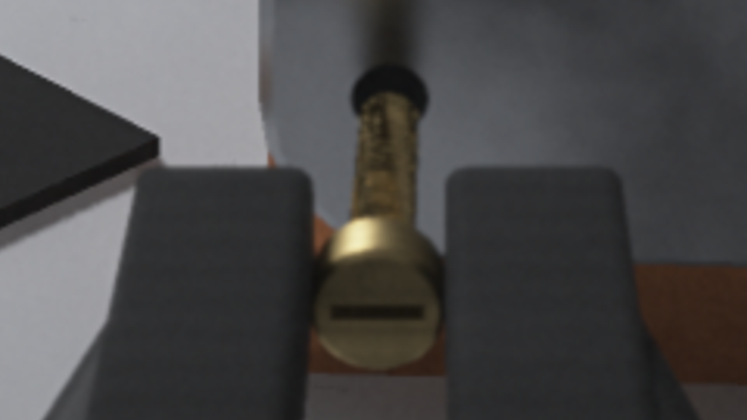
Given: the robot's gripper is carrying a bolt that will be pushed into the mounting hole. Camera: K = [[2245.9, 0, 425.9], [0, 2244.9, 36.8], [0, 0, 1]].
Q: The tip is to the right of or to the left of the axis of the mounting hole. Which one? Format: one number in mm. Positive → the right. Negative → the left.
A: 0.0
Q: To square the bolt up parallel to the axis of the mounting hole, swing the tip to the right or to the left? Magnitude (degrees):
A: left, 1.3°
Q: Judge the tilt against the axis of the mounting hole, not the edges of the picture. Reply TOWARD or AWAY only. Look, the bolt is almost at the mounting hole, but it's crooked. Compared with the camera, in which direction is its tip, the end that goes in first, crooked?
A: AWAY
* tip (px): (389, 118)
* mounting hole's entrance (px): (389, 98)
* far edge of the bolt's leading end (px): (389, 145)
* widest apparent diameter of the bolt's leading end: 58 px
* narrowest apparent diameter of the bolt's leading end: 53 px
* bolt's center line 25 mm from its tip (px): (377, 306)
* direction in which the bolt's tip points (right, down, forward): [0.01, -0.38, 0.92]
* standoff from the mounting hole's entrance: 2.8 mm
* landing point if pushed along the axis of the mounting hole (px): (389, 98)
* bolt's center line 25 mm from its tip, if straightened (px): (387, 332)
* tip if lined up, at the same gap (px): (389, 118)
